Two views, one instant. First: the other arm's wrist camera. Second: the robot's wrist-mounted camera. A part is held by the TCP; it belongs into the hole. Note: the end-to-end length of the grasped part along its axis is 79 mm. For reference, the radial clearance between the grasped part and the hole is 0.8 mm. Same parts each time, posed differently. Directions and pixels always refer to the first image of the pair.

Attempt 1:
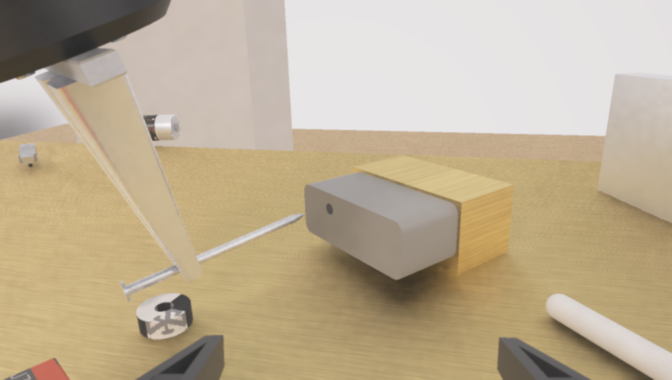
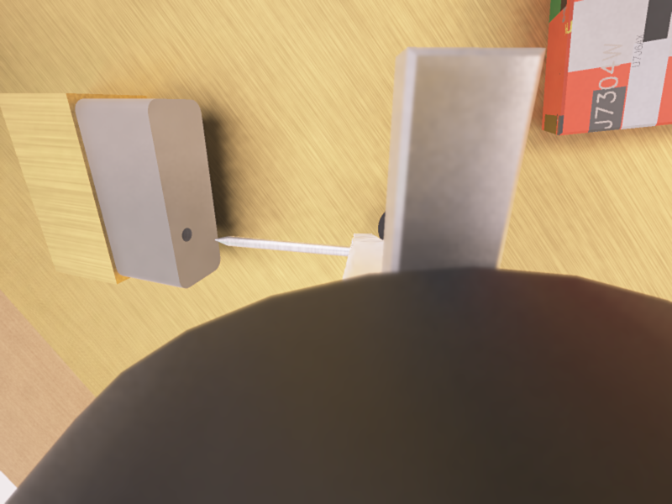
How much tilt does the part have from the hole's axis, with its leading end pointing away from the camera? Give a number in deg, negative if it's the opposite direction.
-3
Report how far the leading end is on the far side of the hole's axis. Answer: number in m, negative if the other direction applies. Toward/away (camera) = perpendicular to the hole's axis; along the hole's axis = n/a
-0.0007
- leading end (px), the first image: (304,214)
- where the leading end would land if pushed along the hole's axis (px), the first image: (329,206)
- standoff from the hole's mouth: 0.0140 m

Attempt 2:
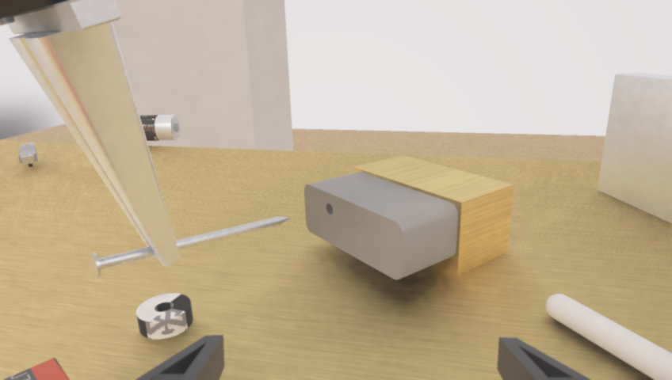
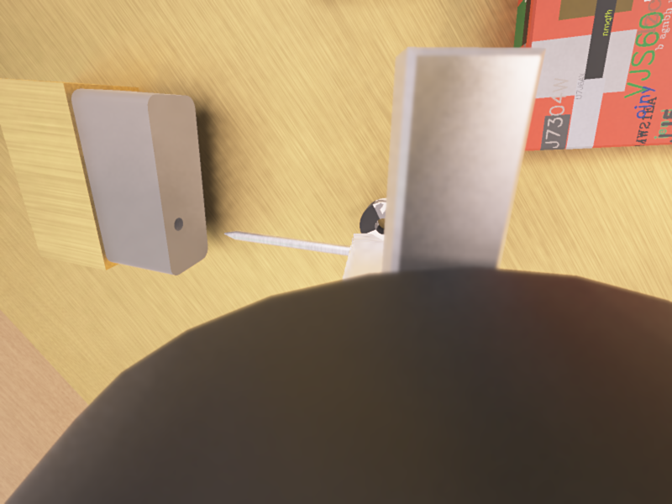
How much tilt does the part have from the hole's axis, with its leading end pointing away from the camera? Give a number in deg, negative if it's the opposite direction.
5
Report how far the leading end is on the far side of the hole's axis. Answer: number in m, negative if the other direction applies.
-0.0004
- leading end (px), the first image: (289,218)
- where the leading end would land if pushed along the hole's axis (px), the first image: (329,206)
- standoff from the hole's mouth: 0.0216 m

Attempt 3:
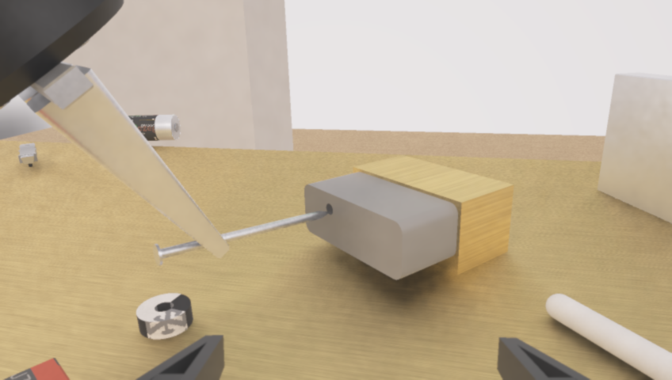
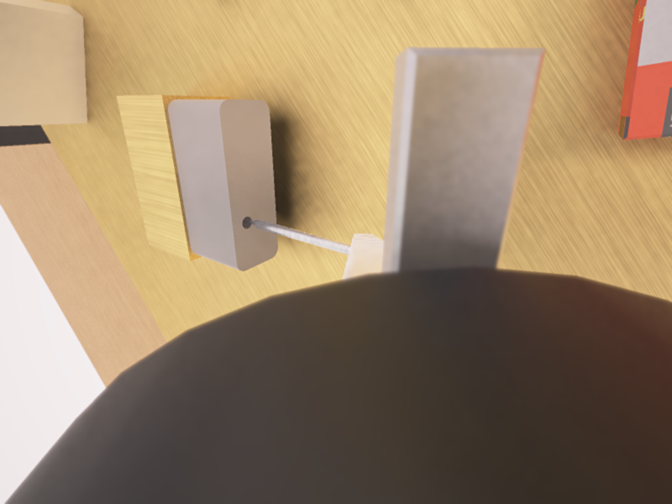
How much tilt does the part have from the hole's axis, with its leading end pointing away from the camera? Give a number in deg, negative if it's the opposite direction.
1
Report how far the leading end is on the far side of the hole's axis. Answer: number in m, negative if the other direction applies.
0.0005
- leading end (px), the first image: (329,212)
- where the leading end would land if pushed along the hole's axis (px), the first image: (329,212)
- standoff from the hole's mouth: 0.0002 m

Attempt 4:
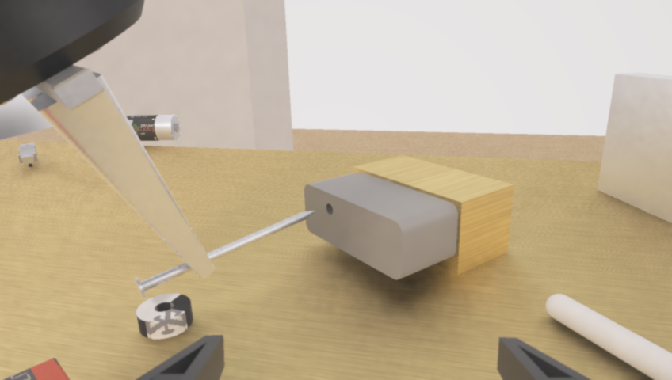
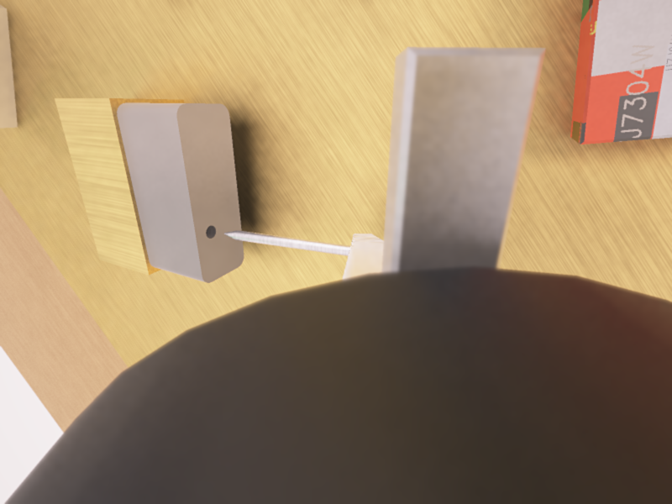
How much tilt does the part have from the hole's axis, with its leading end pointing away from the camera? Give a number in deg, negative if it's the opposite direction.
-3
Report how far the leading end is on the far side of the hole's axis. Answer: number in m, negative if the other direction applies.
-0.0022
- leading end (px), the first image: (314,211)
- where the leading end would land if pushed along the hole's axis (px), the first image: (331,206)
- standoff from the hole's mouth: 0.0092 m
